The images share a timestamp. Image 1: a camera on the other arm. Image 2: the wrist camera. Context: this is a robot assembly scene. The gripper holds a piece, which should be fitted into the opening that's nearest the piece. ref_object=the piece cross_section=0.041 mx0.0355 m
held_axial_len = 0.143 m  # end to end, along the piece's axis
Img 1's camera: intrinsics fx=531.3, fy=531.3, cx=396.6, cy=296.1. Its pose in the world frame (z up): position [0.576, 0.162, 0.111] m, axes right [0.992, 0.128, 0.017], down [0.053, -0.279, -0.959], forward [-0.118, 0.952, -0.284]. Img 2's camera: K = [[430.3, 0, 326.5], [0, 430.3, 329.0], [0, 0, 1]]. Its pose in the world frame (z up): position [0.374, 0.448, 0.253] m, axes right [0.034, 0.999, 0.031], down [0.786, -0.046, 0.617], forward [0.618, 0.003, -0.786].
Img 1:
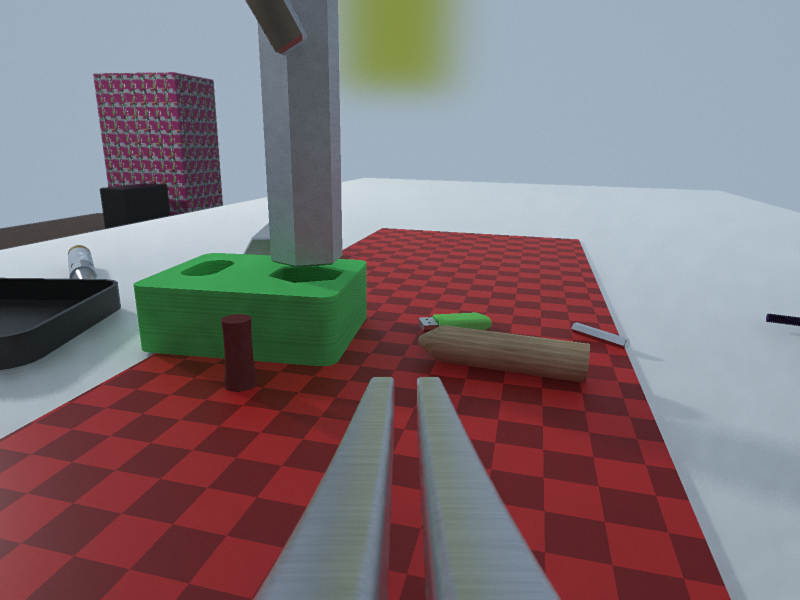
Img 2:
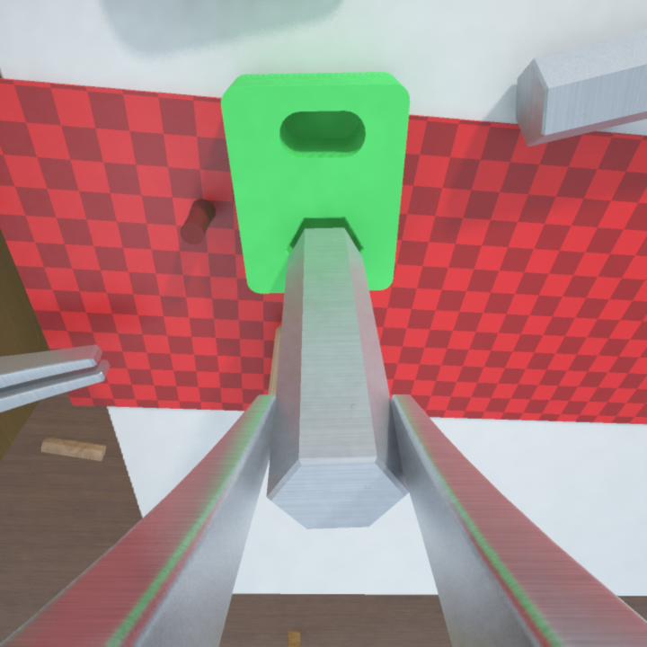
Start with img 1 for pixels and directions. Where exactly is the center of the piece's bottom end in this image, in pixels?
[307, 259]
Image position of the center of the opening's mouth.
[307, 273]
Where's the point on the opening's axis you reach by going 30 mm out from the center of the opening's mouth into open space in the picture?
[305, 220]
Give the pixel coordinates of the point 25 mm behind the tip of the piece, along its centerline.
[306, 215]
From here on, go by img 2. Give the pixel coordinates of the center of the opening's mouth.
[324, 250]
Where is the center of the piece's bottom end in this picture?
[325, 257]
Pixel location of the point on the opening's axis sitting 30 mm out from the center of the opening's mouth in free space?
[326, 278]
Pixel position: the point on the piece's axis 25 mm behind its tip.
[326, 281]
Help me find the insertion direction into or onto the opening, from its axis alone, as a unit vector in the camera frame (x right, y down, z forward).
[-0.03, -0.62, 0.79]
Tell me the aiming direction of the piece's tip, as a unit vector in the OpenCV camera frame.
[-0.03, -0.61, 0.79]
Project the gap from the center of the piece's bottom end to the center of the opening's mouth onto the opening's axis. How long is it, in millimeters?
8 mm
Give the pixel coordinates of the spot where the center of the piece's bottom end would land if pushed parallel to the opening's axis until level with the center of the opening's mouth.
[324, 250]
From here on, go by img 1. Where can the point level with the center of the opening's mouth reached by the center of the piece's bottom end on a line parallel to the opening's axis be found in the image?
[308, 273]
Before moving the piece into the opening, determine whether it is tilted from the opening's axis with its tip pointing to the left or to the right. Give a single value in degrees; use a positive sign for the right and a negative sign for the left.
0
